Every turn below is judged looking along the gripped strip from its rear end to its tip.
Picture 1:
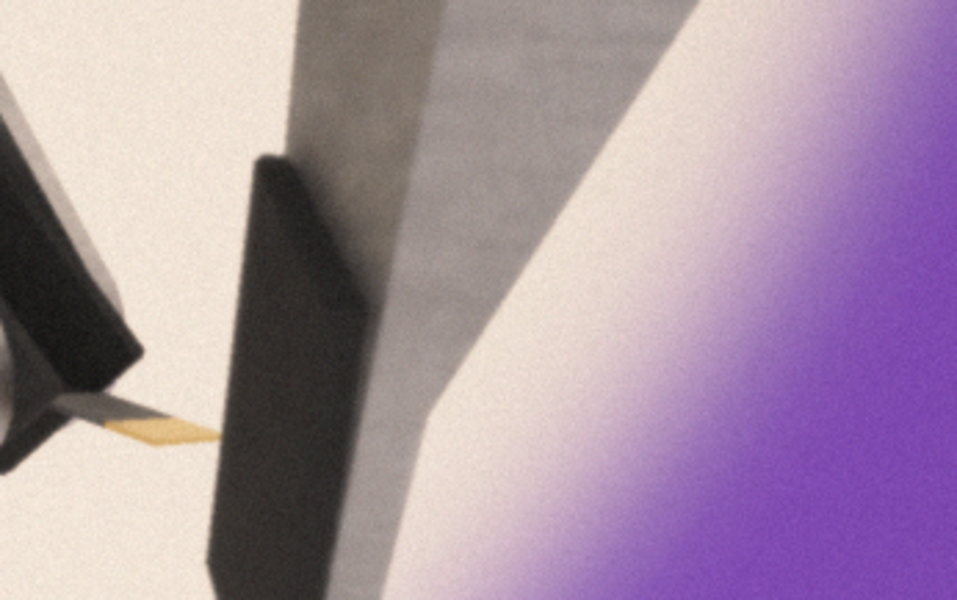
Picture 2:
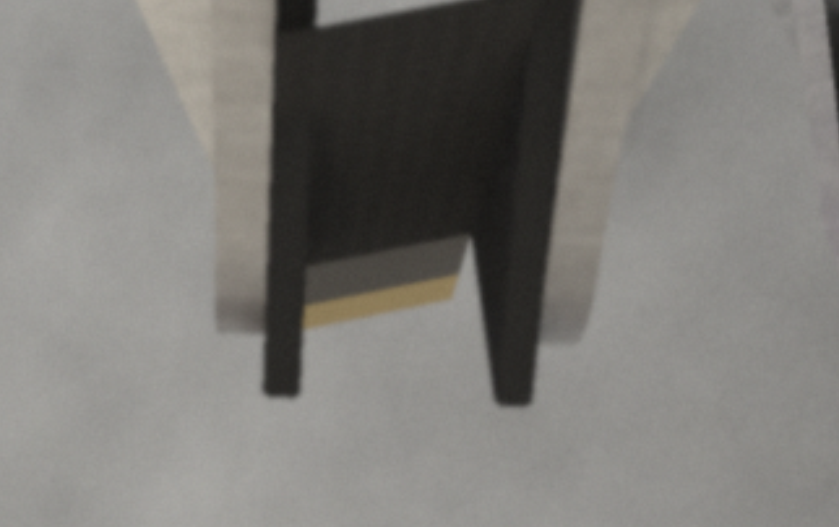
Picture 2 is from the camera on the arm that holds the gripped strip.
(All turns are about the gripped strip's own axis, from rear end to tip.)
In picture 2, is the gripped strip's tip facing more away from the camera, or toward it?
Away
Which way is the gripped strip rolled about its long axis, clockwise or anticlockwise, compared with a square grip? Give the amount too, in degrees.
14° anticlockwise
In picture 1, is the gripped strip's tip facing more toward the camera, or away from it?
Toward
